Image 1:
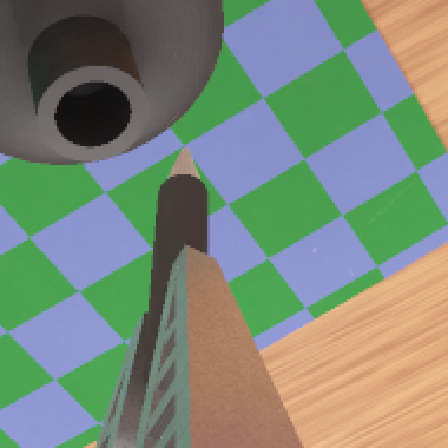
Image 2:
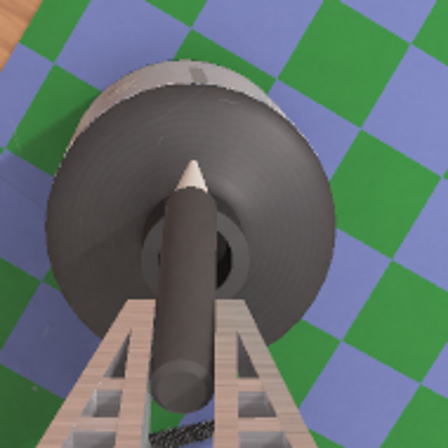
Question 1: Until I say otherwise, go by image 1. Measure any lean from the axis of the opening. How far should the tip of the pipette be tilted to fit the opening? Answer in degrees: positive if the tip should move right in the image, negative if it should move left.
-10°
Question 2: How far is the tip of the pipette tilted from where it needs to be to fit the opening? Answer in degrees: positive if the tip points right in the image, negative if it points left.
+10°
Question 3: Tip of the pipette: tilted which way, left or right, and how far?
10° to the right
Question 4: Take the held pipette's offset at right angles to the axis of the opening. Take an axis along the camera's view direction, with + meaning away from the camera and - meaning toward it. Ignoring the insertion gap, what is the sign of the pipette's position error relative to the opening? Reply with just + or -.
+
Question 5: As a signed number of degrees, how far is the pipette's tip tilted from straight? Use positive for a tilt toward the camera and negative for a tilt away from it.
-13°
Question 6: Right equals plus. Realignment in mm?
-13.1 mm
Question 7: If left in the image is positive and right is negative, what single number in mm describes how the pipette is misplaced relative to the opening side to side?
-13.1 mm
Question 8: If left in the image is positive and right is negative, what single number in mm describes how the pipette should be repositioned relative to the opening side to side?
+13.1 mm
